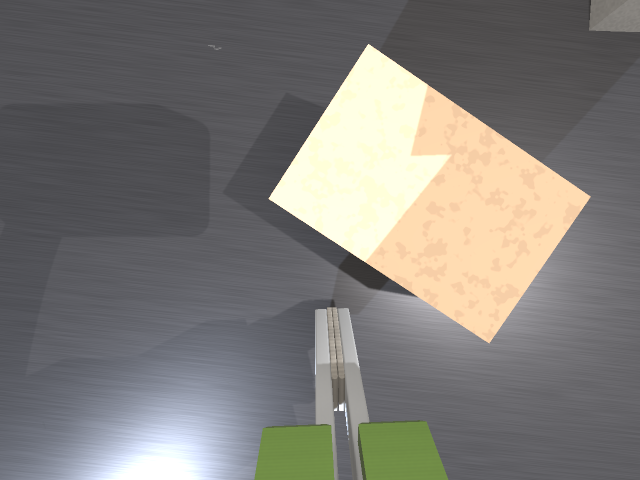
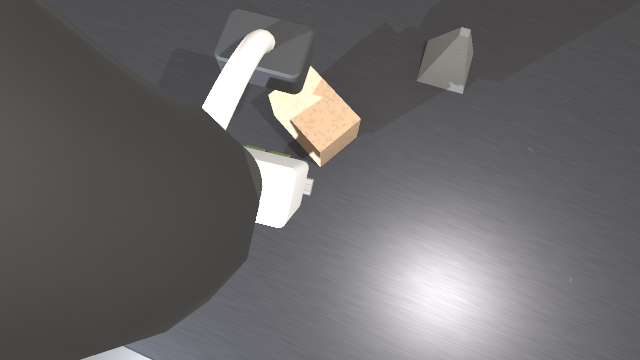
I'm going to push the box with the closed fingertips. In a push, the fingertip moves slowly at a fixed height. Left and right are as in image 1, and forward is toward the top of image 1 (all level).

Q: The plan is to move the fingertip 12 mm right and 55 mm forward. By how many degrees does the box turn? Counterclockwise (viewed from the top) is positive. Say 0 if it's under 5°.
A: -35
